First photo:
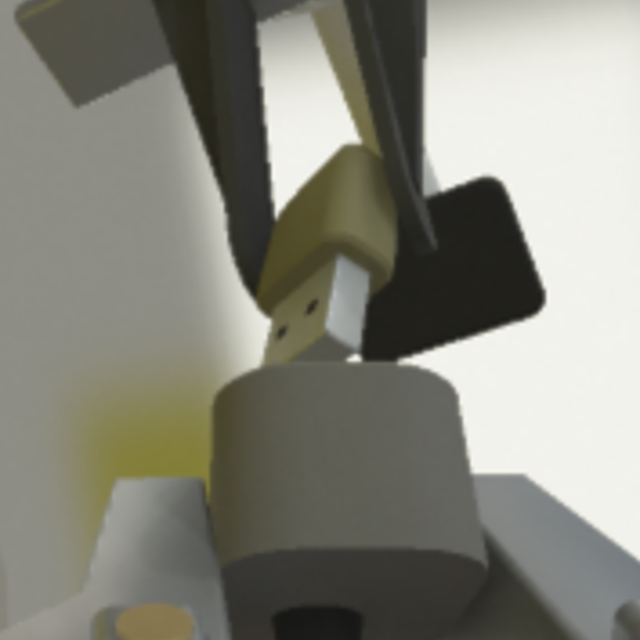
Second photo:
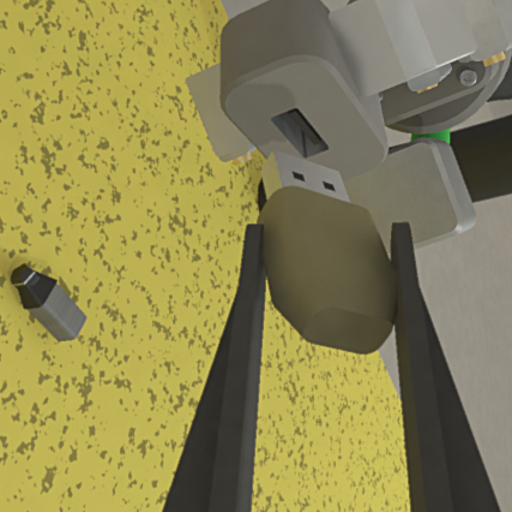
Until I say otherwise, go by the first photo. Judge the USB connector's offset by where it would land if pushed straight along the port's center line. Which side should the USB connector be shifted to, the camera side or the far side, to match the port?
The camera side, 4.6 mm.

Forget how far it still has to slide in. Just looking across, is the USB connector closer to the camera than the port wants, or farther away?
farther away

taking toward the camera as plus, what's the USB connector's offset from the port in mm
-4.6 mm

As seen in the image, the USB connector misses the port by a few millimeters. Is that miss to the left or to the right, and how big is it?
To the right, 0.8 mm

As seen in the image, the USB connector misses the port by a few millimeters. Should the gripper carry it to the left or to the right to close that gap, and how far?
To the left, 0.8 mm

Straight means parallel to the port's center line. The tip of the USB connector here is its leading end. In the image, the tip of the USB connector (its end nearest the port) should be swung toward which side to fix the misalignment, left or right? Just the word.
right

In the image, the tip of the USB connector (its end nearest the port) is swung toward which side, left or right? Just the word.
left

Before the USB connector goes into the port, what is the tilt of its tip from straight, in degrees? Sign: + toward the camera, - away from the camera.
+12.5°
